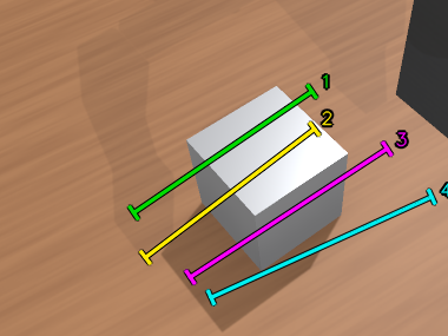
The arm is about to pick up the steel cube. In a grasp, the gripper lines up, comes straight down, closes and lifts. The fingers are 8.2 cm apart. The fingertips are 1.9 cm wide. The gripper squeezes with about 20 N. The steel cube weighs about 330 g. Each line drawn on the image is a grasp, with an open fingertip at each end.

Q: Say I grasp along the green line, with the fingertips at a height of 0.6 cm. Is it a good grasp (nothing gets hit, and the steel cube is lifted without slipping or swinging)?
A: No
